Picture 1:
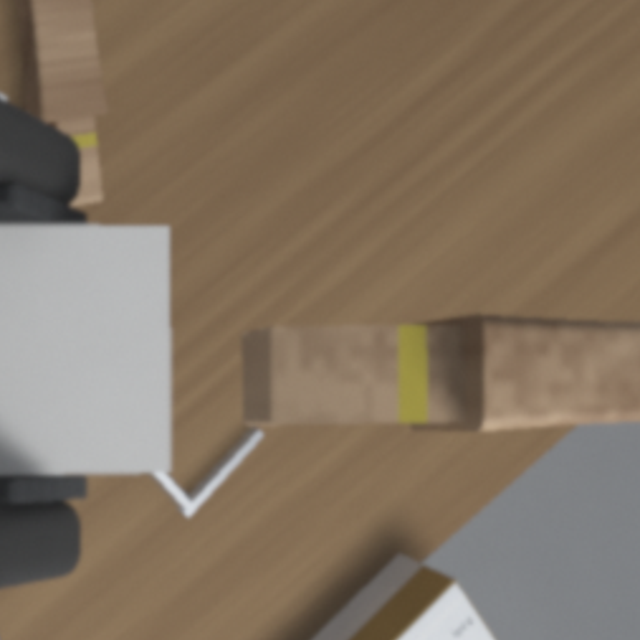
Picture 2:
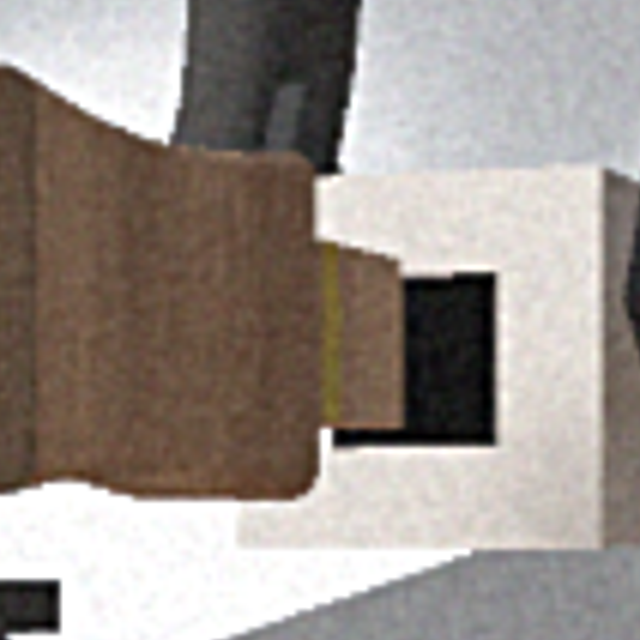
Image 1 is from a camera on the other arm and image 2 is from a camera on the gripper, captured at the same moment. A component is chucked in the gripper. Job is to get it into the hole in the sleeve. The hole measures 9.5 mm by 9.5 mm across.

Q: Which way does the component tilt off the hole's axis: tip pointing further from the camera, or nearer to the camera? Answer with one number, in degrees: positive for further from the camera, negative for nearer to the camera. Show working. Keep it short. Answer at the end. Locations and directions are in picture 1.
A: Tip at (256,377)
30 mm back along its center line: (545,374)
If it were straight, that would be at (545,375)
The difference has a component of 0.1 px further from the camera
At about 5.02 px/mm, that's 0.1 / 5.02 = 0.0 mm
Its tail end leans asin(0.0 / 30) = 0° that way
Answer: 0

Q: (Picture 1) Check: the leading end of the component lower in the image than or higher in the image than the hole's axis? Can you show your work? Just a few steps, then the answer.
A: Tip at (256,377), hole at (141,355)
Gap along the axis ≈ 11.3 mm
Pushed straight in, it lands at (142,377)
Its miss has a component of 22.5 px toward the bottom of the picture
Scale that way ≈ 10.55 px/mm
Offset = 22.5 / 10.55 = 2.1 mm
Answer: lower

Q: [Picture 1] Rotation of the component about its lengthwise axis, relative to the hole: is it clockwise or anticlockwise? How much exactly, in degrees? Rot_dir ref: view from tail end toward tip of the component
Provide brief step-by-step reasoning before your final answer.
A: Across its tip, its midline runs from (255,331) to (256,422)
Matched to the hole, that would run from (255,331) to (256,422)
So it's rolled about 0°
Answer: 0°

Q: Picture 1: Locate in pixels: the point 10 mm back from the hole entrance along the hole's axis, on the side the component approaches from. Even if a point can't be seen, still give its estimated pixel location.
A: (242,354)

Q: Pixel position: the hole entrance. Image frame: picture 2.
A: (414,361)

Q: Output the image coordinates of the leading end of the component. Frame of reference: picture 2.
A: (322,345)

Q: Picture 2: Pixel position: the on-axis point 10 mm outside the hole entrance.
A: (366,353)

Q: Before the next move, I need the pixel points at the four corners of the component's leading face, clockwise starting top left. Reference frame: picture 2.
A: (245,268), (398,263), (399,423), (246,426)

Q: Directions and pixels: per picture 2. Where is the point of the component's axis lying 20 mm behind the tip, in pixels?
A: (208,328)

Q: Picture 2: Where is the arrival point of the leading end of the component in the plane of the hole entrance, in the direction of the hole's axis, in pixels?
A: (377,353)

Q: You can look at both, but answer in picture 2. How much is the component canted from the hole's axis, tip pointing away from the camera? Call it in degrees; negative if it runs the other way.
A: 0
